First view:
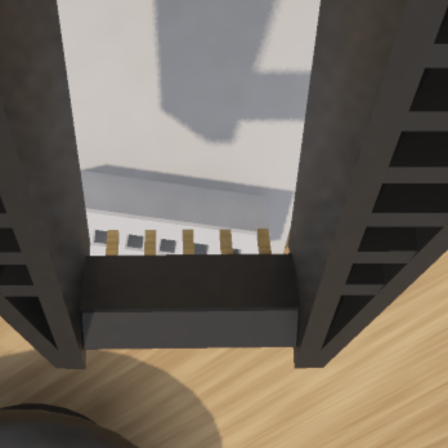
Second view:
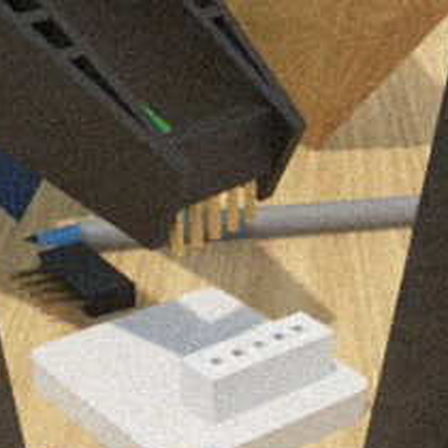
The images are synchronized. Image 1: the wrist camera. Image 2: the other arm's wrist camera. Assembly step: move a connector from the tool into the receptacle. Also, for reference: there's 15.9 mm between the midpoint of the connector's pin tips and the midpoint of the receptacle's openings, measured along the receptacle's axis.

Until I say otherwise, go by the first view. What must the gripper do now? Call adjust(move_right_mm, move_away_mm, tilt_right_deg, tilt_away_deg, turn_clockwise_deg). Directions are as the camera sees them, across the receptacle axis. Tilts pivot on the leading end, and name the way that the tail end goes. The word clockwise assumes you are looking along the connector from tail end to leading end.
adjust(-2.9, 14.3, -1, 4, 10)
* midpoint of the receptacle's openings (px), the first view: (168,247)
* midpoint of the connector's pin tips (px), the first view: (188,234)
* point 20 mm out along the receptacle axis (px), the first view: (166,333)
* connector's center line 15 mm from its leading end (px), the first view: (189,298)
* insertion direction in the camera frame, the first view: [-0.01, -0.63, 0.78]
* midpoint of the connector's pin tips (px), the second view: (215,237)
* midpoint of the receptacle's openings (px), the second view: (258,343)
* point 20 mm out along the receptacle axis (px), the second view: (263,245)
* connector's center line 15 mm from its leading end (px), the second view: (212,158)
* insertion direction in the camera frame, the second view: [-0.01, 0.78, 0.62]
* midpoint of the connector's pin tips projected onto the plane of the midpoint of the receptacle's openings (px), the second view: (214,312)
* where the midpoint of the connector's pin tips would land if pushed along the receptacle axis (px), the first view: (187,169)

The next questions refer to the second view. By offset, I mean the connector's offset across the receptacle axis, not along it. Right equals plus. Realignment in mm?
8.8 mm

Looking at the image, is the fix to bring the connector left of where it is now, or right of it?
The fix is to bring it right.
